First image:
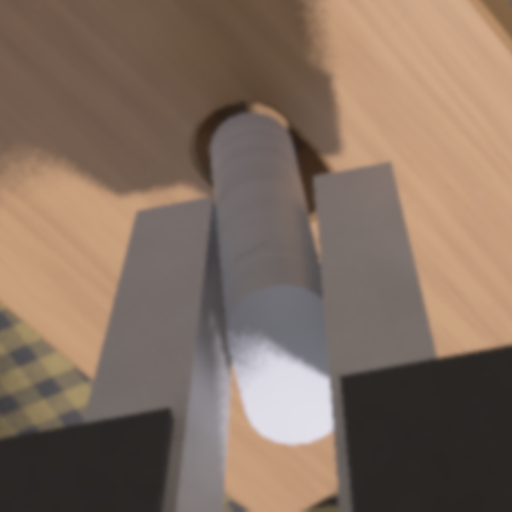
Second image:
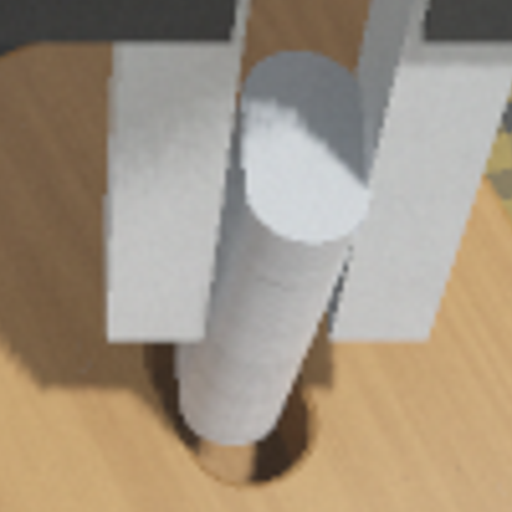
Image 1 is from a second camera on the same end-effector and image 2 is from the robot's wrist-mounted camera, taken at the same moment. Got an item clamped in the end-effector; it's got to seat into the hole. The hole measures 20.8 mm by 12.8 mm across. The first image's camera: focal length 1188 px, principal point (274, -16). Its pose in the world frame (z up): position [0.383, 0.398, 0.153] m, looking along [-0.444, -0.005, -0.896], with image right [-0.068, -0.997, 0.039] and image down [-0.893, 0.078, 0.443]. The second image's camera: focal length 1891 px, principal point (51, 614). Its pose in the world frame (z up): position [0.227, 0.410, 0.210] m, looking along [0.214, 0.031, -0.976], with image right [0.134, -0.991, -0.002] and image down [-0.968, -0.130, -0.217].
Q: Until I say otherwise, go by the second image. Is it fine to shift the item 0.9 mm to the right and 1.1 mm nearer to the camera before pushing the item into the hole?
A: No. Tilt the item's back end 2° to the left and 8° nearer to the camera, pivoting on its tip. Turn it 27° anticlockwise, as seen from its back end. Then make that move, and push it straight in.
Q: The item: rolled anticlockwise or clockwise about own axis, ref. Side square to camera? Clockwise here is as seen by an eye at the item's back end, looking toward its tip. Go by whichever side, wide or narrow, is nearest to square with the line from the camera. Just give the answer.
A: anticlockwise
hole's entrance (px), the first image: (263, 167)
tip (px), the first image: (258, 177)
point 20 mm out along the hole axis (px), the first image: (269, 269)
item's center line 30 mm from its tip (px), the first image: (280, 314)
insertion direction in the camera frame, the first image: [-0.04, -0.44, 0.90]
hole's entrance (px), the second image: (230, 388)
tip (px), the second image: (228, 363)
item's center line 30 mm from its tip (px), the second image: (285, 202)
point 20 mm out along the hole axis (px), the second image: (250, 315)
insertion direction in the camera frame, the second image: [0.00, 0.22, 0.98]
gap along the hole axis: 3.8 mm
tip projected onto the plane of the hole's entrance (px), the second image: (224, 375)
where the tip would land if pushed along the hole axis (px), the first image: (257, 160)
